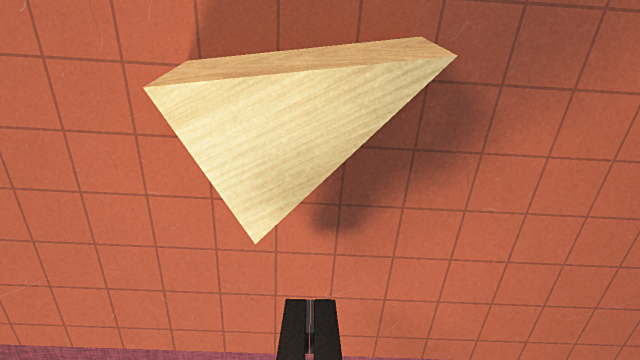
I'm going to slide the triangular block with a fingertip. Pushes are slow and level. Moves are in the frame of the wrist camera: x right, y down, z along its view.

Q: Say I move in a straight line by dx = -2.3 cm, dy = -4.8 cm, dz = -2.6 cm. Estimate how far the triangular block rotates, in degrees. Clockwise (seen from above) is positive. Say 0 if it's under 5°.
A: 22
